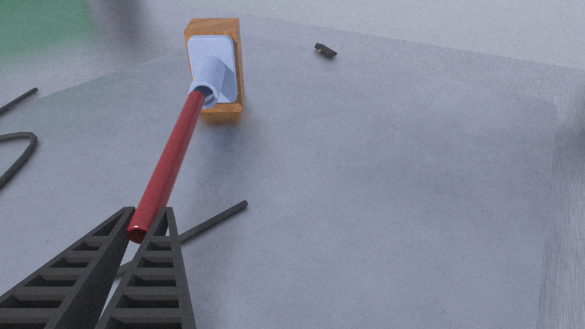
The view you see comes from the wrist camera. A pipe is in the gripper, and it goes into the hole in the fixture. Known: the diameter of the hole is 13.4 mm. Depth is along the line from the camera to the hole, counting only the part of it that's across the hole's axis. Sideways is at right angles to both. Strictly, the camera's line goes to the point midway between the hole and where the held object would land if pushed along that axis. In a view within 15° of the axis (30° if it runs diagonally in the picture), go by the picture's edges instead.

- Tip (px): (196, 98)
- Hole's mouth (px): (203, 95)
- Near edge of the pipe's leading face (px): (199, 91)
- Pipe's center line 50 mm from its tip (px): (177, 145)
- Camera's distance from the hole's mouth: 23.1 cm
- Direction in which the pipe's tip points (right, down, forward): [-0.02, -0.62, 0.79]
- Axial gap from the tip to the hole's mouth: 9.1 mm
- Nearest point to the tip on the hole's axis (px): (201, 102)
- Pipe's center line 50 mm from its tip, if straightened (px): (180, 142)
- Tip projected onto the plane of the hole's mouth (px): (199, 92)
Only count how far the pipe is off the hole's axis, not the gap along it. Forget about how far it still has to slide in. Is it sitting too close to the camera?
Yes
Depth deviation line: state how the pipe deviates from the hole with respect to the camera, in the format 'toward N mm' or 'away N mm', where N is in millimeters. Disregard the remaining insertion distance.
toward 1.3 mm
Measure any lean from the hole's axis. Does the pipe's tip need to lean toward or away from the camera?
It needs to lean away from the camera.
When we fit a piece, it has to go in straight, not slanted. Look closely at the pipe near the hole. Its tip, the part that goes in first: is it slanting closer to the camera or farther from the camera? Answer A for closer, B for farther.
A
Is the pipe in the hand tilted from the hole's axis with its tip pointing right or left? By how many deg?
Right, 1.2°
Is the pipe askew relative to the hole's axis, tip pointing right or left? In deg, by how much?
Right, 1.2°
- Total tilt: 3.1°
